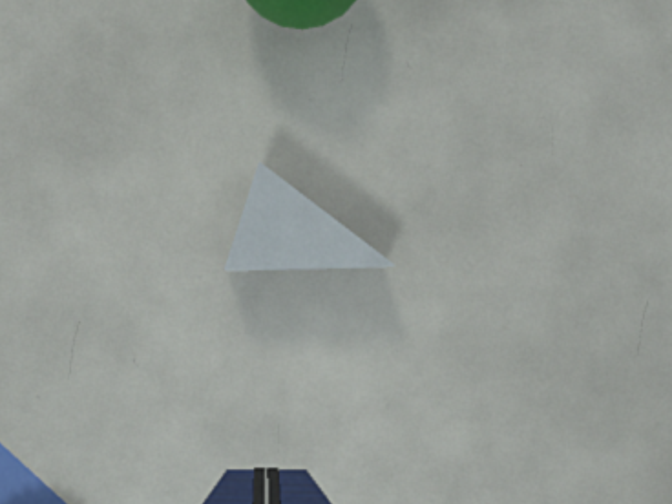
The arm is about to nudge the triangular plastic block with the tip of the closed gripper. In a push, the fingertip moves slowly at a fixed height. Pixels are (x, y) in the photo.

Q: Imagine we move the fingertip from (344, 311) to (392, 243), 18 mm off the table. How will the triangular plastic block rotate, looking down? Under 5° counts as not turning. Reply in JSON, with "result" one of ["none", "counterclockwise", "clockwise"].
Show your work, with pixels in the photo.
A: In the photo, it goes mostly up.
The center of mass is at (291, 234).
The push's line passes right of the center of mass.
Pushing up, right of the center of mass, turns it counterclockwise.
Answer: {"result": "counterclockwise"}
